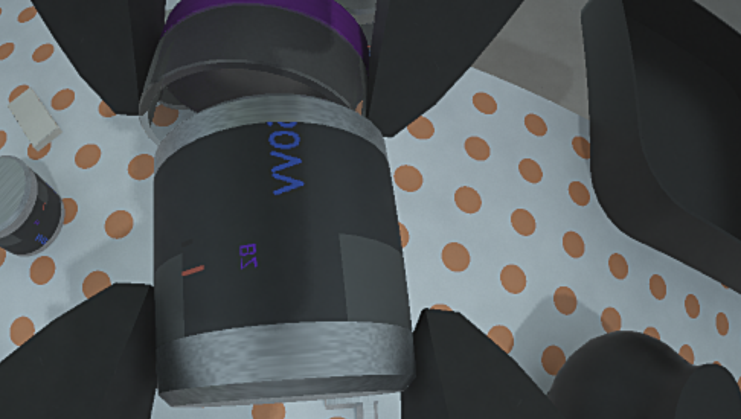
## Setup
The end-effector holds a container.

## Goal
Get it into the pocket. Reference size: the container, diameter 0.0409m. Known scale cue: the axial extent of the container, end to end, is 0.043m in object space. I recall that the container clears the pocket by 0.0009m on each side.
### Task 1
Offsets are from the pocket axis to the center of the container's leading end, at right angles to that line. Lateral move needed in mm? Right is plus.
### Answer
-4.5 mm
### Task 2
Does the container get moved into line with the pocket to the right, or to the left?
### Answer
left
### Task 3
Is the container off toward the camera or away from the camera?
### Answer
toward the camera
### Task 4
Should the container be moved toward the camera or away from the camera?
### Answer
away from the camera
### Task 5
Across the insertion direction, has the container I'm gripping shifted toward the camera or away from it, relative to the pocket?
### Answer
It has shifted toward the camera.
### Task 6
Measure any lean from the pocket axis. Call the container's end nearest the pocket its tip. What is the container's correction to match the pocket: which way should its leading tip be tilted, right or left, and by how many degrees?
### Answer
Right, 11 degrees
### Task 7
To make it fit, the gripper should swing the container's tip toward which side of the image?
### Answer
Right
